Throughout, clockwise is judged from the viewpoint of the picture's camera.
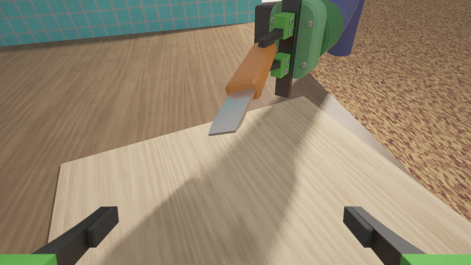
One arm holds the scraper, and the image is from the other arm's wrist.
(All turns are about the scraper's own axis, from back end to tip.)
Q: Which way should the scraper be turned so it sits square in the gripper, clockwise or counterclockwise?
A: clockwise

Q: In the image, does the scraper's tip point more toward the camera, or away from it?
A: toward

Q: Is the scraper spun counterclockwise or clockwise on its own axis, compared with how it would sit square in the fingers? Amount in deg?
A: counterclockwise, 16.8°
